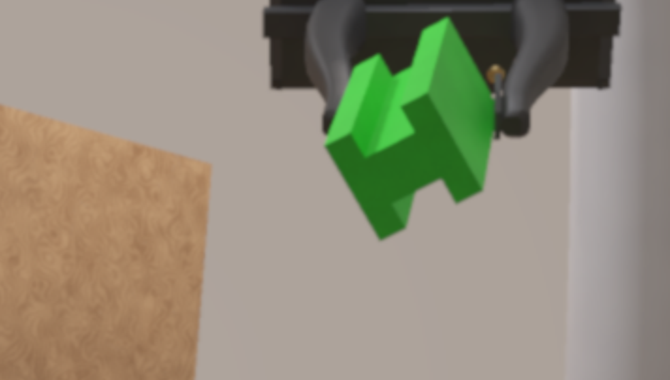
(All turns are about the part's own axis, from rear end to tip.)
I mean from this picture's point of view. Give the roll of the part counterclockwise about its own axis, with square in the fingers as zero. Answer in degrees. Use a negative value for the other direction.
30
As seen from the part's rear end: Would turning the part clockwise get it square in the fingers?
No
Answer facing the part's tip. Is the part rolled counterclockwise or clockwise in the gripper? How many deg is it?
30° counterclockwise
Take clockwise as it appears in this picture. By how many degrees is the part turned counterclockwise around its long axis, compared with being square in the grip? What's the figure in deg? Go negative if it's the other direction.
30
